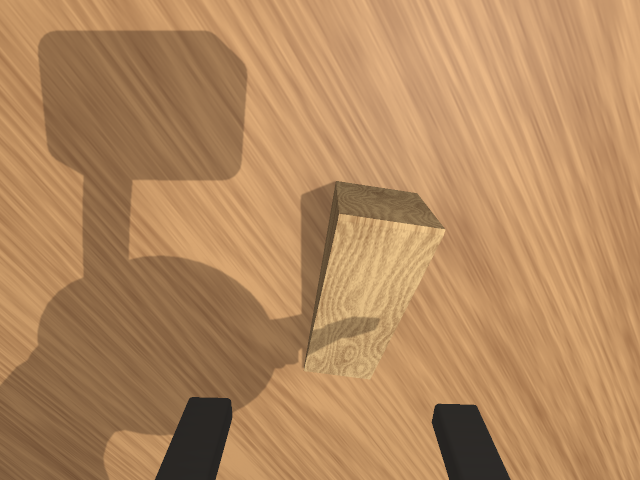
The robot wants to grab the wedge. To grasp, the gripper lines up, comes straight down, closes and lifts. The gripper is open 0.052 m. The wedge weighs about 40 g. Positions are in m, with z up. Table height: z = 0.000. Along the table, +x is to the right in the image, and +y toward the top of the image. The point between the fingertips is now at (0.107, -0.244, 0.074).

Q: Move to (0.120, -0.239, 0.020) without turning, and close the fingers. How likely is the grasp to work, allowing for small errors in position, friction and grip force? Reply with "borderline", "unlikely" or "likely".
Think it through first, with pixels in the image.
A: Open fingertips: (297, 285) and (433, 289)
Their height above the table: 0.020 m
Way in: clear.
The fingers overlap it by 0.008 m from their tips.
Width at the pads: 0.033 m
Once gripped, the pads press on it about 5° from head-on.
Weight: about 40 g
Center of mass: (363, 277), 0.001 m horizontally from the middle of where it's gripped
The pads can hold that.
Answer: likely

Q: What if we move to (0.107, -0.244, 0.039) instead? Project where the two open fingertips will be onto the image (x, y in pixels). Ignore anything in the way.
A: (255, 326) and (406, 330)

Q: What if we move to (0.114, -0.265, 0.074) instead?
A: (265, 462) and (450, 467)
